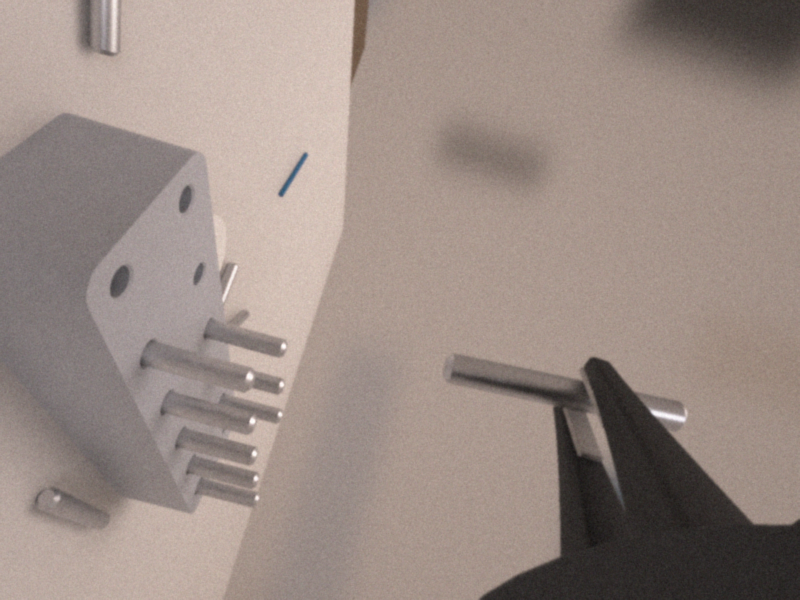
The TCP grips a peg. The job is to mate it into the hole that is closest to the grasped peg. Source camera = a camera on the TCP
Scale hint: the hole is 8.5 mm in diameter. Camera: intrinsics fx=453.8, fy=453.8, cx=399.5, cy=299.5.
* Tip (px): (445, 366)
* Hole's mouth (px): (122, 282)
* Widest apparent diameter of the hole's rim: 34 px
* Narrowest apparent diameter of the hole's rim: 18 px
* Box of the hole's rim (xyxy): [111, 266, 132, 298]
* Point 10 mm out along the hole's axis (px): (161, 293)
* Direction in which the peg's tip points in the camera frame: [-0.98, -0.21, 0.01]
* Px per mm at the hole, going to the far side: 2.1
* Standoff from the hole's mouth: 85 mm
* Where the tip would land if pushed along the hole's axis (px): (123, 276)
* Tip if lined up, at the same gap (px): (443, 372)
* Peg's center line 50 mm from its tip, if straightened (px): (621, 416)
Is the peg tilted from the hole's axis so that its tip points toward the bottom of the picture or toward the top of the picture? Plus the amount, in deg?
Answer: Down, 4 deg
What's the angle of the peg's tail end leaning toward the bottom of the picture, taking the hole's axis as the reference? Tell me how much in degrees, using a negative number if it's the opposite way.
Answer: -4
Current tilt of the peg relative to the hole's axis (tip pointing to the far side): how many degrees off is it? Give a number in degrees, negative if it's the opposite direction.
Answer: +5
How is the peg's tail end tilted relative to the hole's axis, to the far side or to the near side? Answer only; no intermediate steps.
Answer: Near side
